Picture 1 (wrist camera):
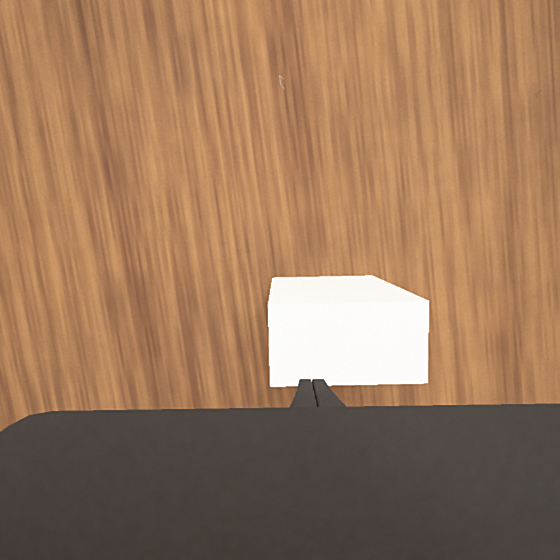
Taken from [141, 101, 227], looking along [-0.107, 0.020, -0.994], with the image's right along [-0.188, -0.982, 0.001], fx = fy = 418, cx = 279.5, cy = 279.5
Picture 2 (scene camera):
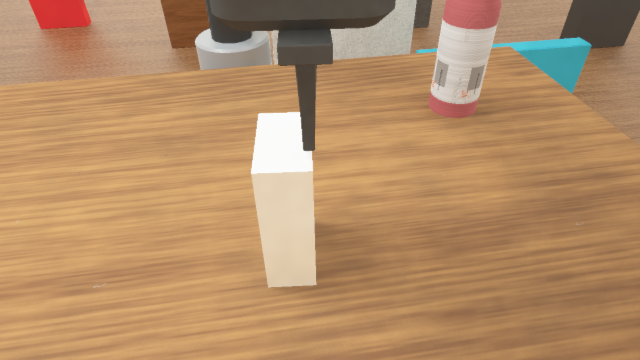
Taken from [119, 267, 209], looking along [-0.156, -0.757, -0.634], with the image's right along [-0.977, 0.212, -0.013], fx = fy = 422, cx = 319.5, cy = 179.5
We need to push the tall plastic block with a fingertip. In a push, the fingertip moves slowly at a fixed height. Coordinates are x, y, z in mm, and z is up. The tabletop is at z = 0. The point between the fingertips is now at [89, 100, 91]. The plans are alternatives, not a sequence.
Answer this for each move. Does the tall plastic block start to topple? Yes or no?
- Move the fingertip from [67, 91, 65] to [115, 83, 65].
Yes
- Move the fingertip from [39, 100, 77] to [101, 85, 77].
Yes
